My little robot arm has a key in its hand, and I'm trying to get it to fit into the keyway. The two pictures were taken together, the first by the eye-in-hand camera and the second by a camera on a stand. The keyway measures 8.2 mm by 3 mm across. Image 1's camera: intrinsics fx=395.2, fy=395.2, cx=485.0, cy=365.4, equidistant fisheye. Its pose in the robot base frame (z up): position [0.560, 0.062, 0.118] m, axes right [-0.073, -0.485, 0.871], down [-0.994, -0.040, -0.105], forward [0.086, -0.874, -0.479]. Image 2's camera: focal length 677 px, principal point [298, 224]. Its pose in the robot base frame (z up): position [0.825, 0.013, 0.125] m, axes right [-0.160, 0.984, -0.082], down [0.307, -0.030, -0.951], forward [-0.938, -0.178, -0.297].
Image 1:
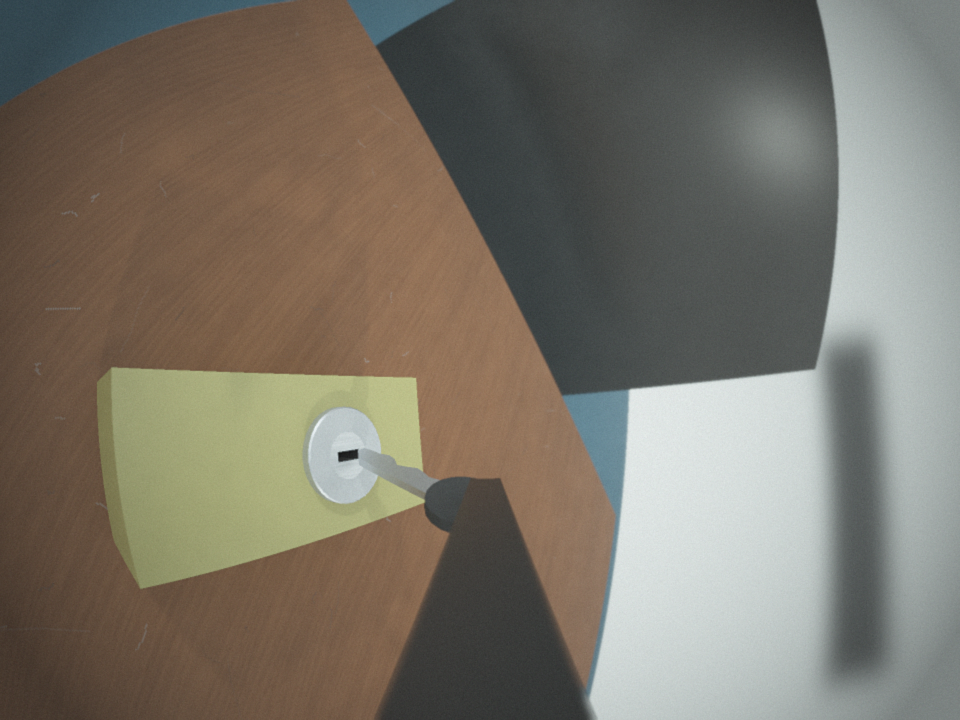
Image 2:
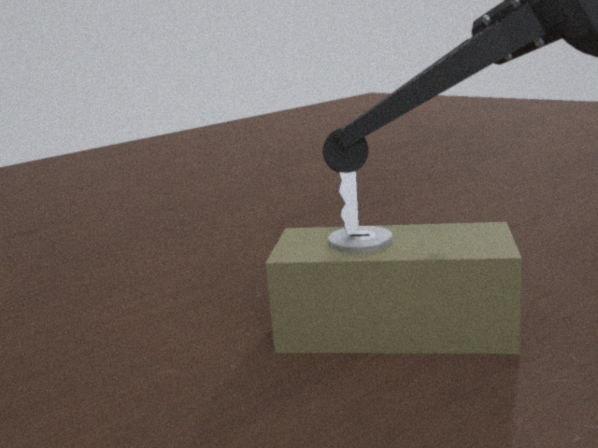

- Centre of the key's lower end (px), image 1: [361, 452]
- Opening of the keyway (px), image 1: [348, 455]
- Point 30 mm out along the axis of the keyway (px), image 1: [431, 459]
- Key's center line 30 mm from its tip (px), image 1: [443, 494]
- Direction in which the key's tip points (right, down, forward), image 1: [-0.86, -0.23, 0.46]
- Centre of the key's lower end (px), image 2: [349, 234]
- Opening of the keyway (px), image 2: [360, 235]
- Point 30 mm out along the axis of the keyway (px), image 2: [356, 167]
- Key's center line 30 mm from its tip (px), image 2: [346, 165]
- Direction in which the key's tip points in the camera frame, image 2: [0.05, 1.00, -0.04]
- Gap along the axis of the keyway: 1 mm
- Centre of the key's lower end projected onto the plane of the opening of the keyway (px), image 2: [349, 235]
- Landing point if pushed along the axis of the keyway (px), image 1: [359, 452]

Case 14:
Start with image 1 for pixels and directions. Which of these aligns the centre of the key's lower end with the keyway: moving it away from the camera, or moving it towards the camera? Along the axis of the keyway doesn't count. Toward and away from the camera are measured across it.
Towards

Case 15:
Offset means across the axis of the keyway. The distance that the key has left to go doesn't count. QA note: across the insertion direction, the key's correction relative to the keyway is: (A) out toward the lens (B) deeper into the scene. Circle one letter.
A

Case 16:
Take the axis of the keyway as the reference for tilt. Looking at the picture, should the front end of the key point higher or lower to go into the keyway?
lower

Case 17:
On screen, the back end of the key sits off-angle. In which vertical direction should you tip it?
Up

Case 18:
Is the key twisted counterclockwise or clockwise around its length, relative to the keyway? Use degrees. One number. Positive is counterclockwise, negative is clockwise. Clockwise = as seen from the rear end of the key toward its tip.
+15

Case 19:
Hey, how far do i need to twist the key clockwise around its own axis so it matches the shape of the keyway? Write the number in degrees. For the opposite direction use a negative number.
+15

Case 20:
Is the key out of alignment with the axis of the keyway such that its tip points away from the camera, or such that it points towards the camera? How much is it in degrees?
Towards, 5°

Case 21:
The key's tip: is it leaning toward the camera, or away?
toward

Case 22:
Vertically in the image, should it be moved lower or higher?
Lower
